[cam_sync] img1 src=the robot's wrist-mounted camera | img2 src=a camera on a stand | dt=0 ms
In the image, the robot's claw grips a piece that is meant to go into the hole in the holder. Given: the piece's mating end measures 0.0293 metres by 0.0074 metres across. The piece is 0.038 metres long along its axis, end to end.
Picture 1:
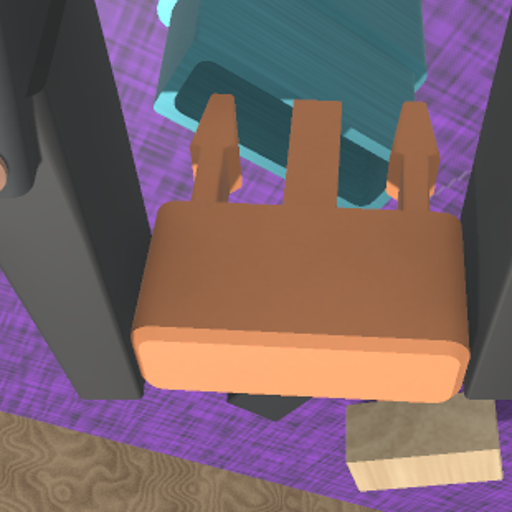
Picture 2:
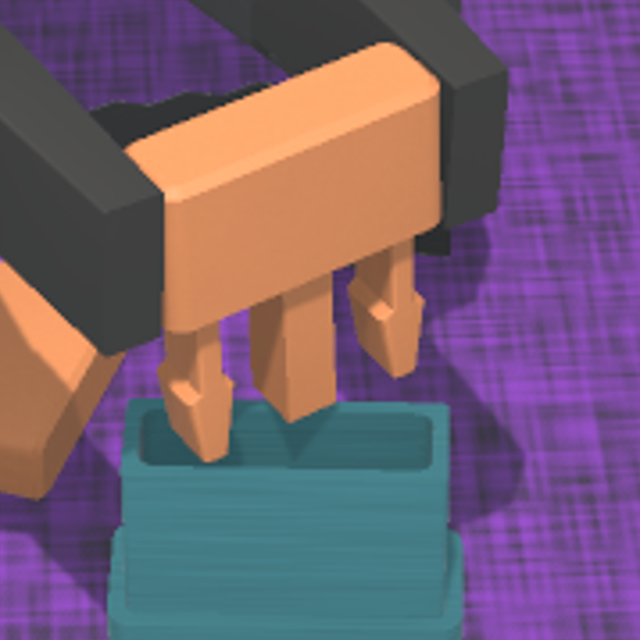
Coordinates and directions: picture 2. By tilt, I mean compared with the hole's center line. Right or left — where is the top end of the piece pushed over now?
It is pushed over to the left.
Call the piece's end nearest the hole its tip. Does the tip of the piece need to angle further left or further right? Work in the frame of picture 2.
Further left
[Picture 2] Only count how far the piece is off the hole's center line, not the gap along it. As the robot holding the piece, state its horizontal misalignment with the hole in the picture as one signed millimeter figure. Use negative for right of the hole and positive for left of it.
-0.8 mm
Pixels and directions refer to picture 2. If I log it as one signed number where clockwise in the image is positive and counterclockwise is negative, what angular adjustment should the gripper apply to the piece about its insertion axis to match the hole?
34°
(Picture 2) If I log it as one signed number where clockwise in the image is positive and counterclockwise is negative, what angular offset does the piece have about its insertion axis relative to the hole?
-34°
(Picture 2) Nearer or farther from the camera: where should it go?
nearer
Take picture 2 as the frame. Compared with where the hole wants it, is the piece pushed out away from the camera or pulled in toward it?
Pushed out
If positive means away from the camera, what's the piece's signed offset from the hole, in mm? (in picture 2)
+5.2 mm
